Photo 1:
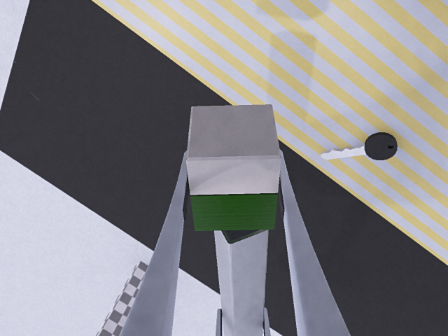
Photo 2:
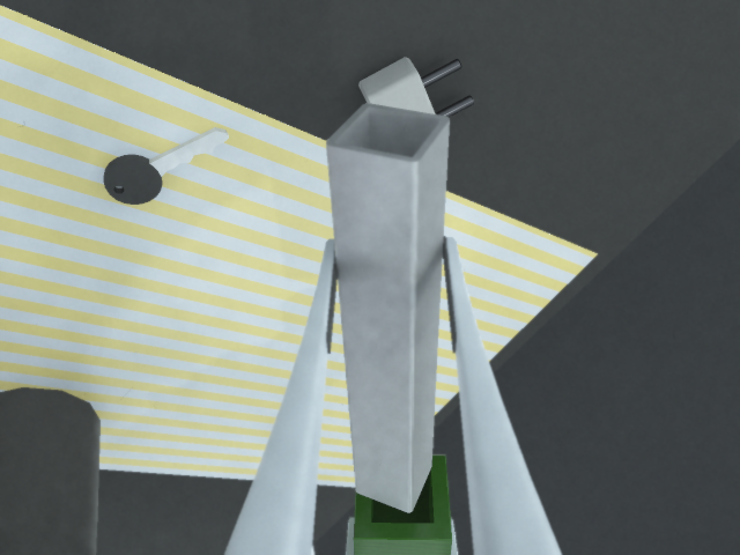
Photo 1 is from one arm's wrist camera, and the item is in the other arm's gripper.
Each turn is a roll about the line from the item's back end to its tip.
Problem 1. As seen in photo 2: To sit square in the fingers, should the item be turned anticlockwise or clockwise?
Anticlockwise
